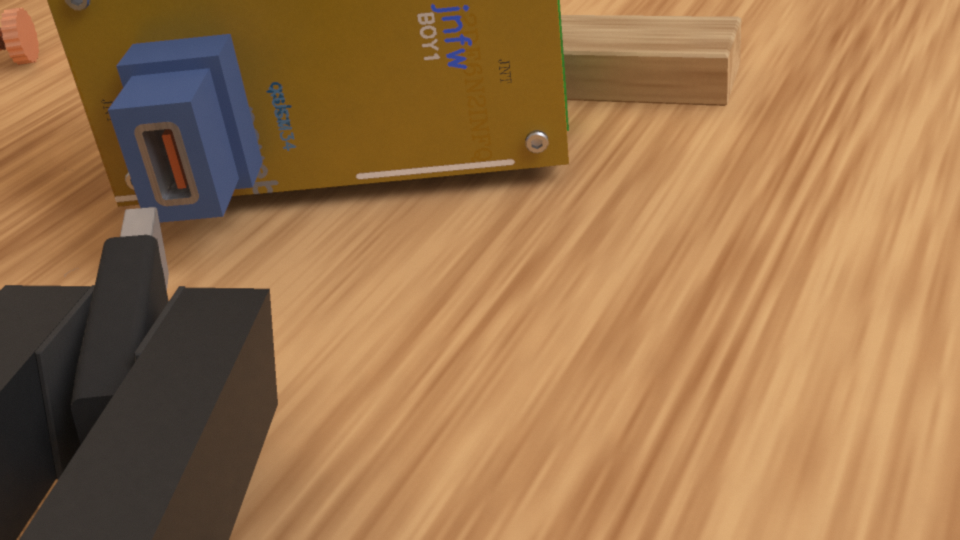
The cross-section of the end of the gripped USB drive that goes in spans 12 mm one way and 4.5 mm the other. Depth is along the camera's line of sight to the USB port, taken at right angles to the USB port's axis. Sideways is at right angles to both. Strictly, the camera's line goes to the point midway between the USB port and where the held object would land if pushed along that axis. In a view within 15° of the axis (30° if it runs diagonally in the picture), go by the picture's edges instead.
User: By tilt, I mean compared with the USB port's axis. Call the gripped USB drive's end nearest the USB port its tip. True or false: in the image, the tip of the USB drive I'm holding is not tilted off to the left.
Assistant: False

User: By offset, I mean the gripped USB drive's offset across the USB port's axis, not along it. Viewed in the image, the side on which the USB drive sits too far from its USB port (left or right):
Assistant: Right

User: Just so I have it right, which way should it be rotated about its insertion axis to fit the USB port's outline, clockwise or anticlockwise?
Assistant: Anticlockwise

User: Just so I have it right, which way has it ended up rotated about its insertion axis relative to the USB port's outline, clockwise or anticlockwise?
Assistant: Clockwise

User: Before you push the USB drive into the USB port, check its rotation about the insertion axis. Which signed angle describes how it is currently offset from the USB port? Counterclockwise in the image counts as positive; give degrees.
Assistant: -7°

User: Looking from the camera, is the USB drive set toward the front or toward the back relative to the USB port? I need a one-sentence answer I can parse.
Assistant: It is set toward the back.
